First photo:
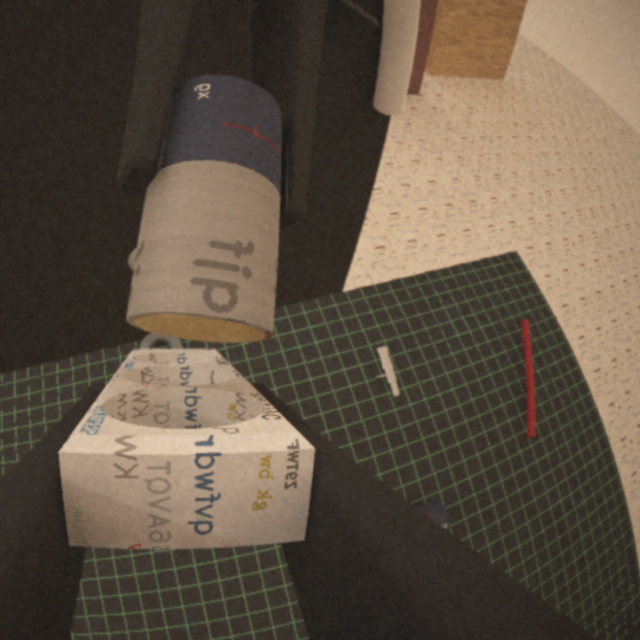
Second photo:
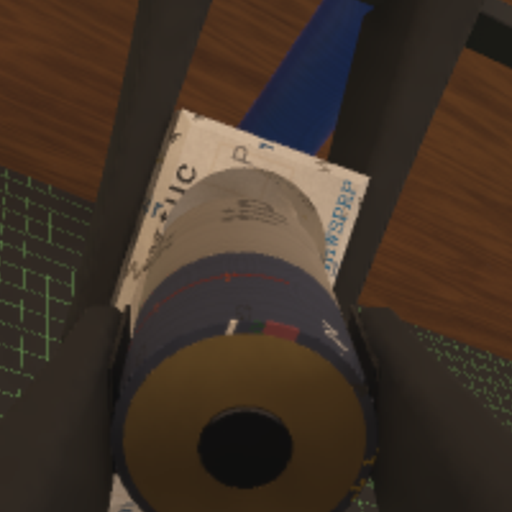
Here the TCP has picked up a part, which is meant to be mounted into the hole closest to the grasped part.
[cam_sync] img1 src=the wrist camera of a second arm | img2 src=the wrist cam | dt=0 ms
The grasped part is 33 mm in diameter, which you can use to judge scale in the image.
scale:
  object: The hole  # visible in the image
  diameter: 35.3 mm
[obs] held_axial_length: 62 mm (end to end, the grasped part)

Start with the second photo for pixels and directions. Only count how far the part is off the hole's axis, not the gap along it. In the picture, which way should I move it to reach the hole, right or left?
right
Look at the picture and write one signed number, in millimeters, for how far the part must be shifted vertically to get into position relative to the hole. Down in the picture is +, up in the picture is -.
-3.5 mm
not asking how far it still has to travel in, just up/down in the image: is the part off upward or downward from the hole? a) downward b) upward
a
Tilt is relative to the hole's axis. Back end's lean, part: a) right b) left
b
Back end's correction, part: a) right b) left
a
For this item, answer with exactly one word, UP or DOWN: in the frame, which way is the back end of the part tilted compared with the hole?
DOWN
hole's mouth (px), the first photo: [183, 404]
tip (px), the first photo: [199, 330]
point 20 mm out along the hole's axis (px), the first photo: [183, 311]
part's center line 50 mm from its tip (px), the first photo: [218, 145]
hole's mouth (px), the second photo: [244, 253]
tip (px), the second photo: [235, 282]
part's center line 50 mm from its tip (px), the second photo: [242, 404]
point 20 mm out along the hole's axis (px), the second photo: [268, 266]
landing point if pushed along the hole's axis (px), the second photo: [219, 270]
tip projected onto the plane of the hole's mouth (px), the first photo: [198, 398]
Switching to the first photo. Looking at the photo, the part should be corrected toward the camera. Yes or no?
Yes
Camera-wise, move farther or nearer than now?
Nearer
